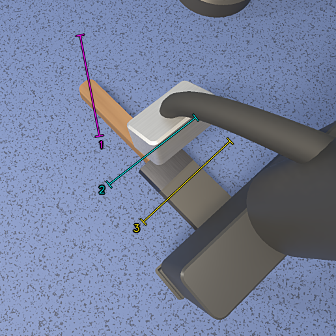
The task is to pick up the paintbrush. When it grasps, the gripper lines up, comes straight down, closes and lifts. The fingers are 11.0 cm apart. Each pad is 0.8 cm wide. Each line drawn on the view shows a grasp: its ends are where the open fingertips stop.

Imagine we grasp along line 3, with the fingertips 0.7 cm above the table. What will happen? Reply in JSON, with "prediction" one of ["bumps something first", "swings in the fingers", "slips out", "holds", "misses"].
{"prediction": "holds"}
